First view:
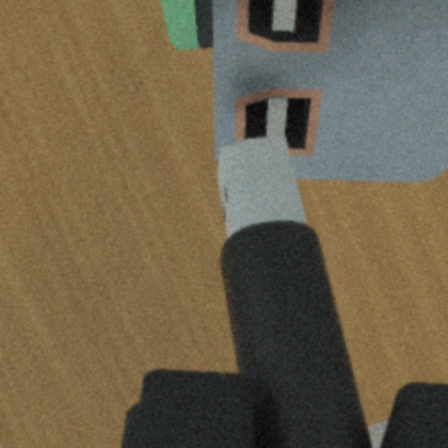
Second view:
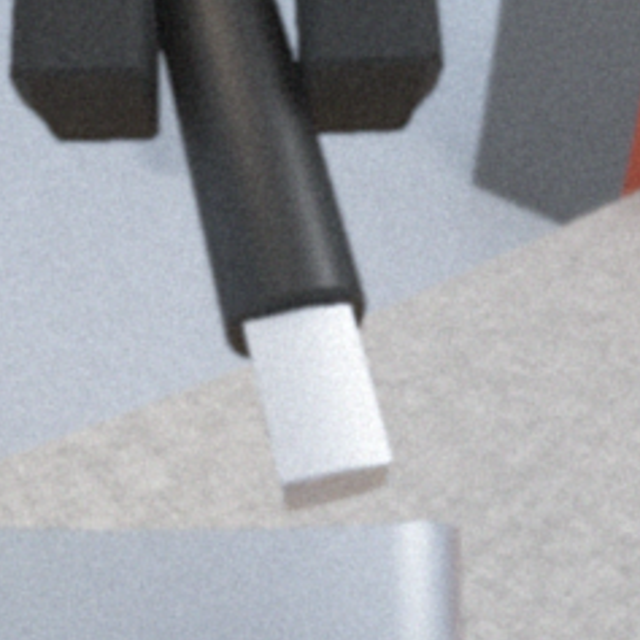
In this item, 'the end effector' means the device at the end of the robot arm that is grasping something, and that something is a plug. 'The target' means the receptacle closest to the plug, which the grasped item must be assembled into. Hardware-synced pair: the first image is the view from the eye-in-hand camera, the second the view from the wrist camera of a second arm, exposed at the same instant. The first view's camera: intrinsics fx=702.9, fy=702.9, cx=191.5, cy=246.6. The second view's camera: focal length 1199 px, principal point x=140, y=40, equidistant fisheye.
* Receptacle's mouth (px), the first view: x=276, y=123
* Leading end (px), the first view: x=249, y=160
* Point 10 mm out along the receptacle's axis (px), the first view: x=276, y=185
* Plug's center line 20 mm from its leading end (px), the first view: x=281, y=314
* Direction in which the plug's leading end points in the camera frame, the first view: [-0.12, -0.84, 0.53]
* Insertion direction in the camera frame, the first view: [0.08, -0.80, 0.60]
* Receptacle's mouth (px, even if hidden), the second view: x=292, y=580
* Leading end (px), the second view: x=337, y=488
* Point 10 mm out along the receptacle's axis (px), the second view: x=290, y=435
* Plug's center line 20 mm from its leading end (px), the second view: x=273, y=233
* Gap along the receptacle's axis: 6 mm
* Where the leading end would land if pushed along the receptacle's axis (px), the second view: x=339, y=578
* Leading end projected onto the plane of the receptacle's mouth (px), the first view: x=250, y=123
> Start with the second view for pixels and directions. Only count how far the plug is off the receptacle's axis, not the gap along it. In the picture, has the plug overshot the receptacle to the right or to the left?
It has overshot to the right.
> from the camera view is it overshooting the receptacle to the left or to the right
to the right
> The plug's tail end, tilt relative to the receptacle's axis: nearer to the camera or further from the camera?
Further
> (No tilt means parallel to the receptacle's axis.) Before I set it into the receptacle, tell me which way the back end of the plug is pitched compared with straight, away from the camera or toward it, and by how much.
Away from the camera by 5°
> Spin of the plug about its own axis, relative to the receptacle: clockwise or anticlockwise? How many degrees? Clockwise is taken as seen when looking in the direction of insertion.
3 degrees clockwise
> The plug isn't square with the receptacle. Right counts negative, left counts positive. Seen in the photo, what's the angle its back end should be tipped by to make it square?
-11°
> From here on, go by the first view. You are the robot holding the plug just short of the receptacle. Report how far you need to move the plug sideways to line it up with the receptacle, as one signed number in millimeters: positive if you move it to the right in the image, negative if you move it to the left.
+3 mm
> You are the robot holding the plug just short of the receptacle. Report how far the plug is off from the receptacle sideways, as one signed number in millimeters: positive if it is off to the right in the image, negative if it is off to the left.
-3 mm
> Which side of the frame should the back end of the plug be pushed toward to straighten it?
Left
